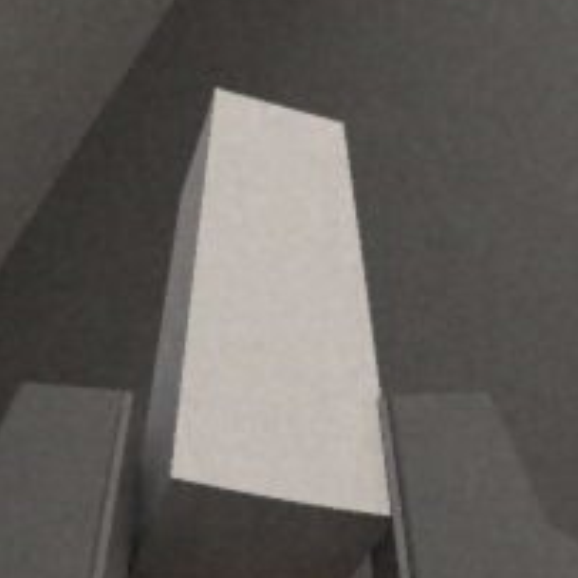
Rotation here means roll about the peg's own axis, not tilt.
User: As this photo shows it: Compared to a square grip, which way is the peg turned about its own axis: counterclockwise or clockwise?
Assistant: clockwise
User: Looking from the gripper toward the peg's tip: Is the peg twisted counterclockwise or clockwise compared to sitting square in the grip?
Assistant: clockwise
